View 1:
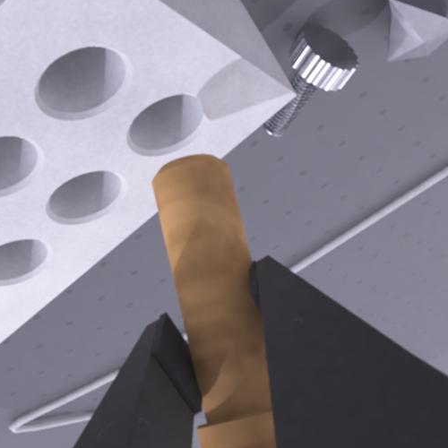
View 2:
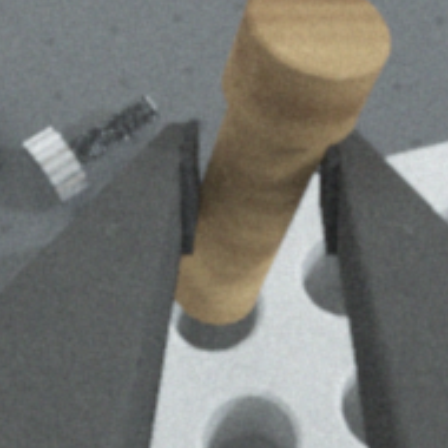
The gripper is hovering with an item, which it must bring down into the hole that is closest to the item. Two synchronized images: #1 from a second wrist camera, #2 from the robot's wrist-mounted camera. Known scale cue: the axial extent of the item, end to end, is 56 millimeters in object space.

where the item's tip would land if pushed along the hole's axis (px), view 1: (167, 123)
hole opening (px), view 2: (214, 306)
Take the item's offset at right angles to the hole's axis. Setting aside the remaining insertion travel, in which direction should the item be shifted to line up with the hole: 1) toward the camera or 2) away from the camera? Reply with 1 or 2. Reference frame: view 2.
2
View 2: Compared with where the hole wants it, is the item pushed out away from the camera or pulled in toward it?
Pulled in
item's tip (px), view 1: (187, 164)
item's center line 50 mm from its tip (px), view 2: (305, 56)
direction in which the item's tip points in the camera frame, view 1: [-0.23, -0.96, 0.18]
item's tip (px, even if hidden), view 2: (210, 290)
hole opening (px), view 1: (169, 126)
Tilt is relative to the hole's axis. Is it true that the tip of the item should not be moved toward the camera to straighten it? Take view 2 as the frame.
Yes
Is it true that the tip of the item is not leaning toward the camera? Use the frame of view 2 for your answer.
No
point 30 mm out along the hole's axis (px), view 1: (237, 263)
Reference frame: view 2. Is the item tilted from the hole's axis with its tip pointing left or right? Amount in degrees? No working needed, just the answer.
left, 16°
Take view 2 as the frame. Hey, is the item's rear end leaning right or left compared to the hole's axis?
right
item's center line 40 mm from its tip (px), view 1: (242, 395)
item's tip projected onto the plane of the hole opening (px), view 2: (213, 313)
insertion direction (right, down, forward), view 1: [-0.40, -0.81, 0.43]
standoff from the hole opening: 10 mm
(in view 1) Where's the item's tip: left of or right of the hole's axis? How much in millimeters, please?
0 mm
